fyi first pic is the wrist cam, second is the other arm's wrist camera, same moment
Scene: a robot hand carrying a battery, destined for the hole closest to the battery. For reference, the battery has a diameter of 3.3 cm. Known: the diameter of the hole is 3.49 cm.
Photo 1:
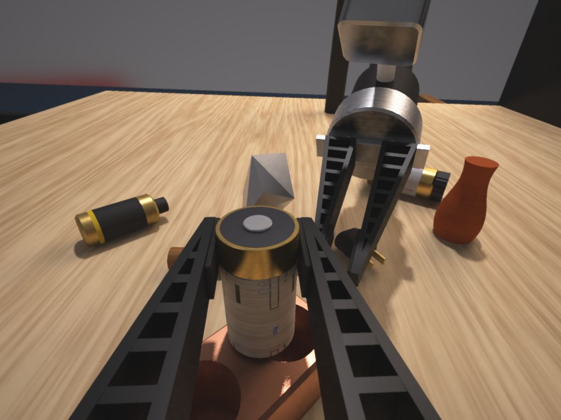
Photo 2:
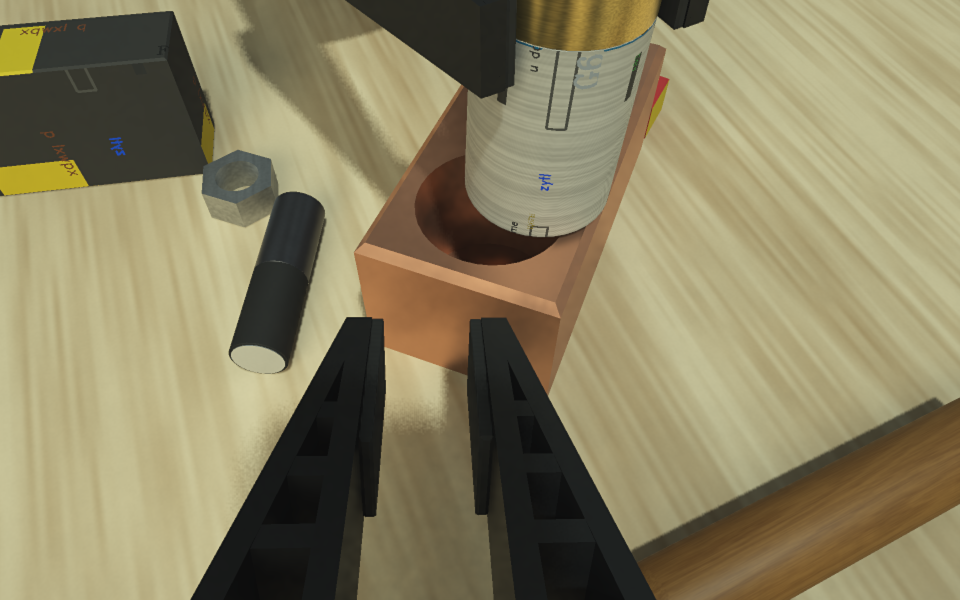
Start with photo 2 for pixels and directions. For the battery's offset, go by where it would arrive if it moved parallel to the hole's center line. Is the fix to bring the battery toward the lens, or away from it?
Toward the lens, 6 mm.
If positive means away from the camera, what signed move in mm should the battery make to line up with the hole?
-6 mm
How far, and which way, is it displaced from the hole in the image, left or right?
10 mm right
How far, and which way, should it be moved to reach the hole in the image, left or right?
10 mm left
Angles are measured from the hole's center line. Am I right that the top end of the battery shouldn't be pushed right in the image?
Yes
